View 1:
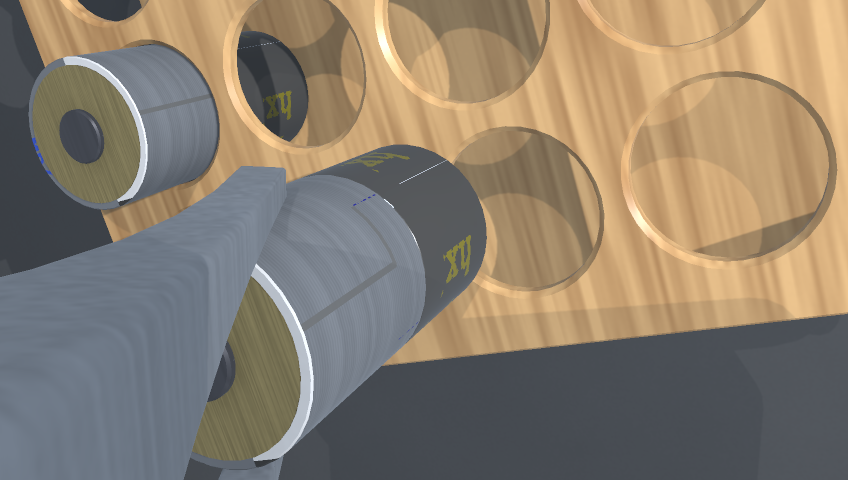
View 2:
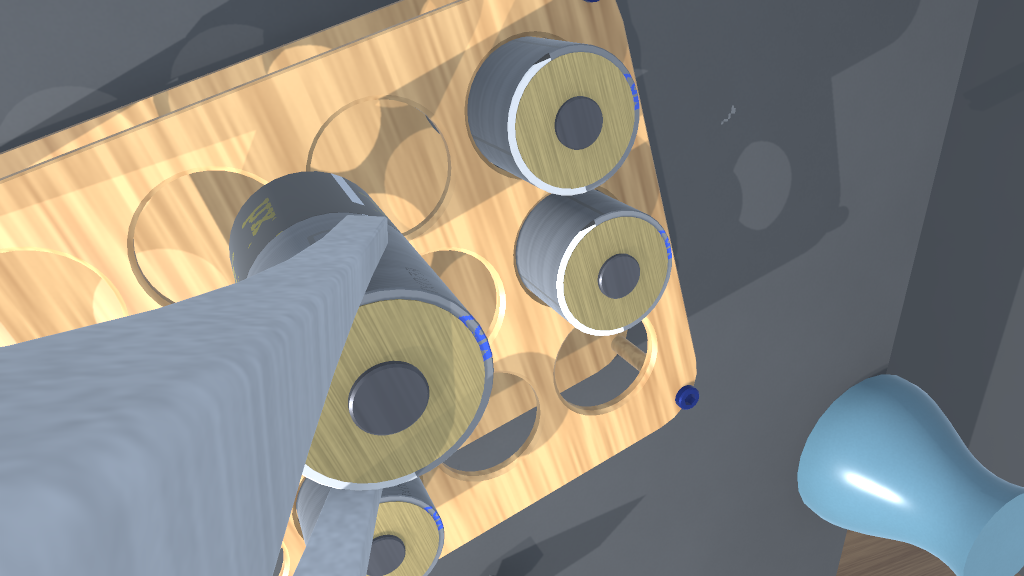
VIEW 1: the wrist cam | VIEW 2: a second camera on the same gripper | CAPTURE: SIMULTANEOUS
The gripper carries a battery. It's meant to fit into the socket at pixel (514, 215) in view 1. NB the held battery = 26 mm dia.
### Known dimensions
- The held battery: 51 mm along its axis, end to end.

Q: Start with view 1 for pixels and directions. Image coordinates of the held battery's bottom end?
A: [408, 227]

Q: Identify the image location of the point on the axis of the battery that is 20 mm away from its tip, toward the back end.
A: [345, 266]

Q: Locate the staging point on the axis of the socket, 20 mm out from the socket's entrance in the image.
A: [468, 256]

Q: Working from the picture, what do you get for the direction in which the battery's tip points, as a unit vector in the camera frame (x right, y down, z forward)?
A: [0.40, -0.27, 0.87]

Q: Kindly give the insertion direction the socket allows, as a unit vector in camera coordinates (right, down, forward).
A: [0.41, -0.31, 0.86]

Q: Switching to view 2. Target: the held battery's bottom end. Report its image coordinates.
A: [310, 245]

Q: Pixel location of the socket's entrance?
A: [219, 246]

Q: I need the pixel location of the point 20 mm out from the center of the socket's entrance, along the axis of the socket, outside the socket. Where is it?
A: [228, 287]

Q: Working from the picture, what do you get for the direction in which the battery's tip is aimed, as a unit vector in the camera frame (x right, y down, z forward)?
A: [-0.40, -0.38, 0.83]

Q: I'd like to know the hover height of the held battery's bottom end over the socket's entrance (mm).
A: 9.2

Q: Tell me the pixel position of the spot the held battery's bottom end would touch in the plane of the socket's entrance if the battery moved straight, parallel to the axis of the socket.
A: [302, 230]

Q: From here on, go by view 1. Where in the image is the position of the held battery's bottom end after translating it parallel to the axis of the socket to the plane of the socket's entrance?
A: [431, 210]

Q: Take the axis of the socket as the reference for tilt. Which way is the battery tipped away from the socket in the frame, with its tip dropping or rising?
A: dropping

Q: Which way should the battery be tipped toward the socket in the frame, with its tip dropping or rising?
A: rising

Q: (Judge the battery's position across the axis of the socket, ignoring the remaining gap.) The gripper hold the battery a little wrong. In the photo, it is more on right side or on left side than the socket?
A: Left side
